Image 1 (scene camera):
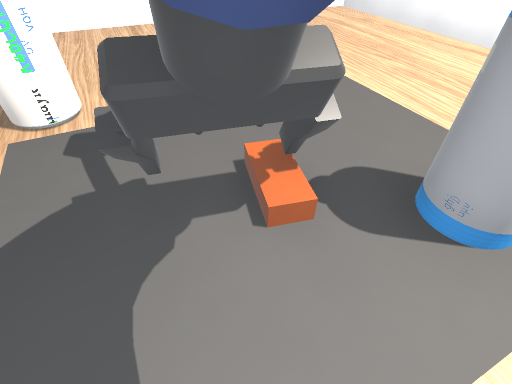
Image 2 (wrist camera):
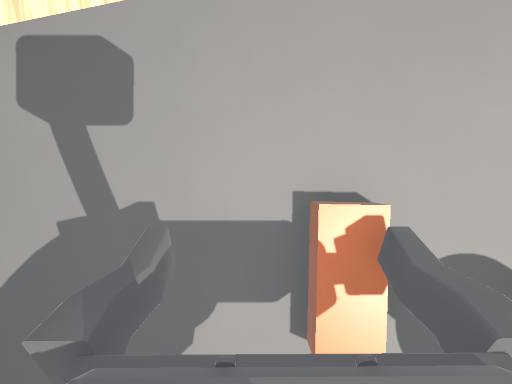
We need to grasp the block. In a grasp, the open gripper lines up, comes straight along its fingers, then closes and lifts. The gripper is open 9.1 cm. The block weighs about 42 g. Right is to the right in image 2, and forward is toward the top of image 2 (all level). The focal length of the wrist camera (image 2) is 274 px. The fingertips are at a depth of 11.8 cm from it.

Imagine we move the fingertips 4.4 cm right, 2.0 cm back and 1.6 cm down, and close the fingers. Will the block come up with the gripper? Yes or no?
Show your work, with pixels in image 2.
Open fingertips: (270, 278) and (454, 277)
Their height above the table: 1.0 cm
Way in: clear.
The fingers overlap it by 1.6 cm from their tips.
Width at the pads: 3.3 cm
Once gripped, the pads press on it head-on.
Weight: about 42 g
Center of mass: (345, 277)
The pads can hold that.
Answer: Yes

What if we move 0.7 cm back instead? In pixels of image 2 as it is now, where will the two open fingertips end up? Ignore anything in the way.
(172, 261) and (381, 260)

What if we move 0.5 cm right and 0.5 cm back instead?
(184, 255) and (393, 254)

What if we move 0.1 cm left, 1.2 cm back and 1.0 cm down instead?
(176, 266) and (370, 265)

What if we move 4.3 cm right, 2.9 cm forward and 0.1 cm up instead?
(272, 177) and (484, 176)

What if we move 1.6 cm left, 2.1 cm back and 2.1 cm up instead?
(110, 316) and (365, 315)
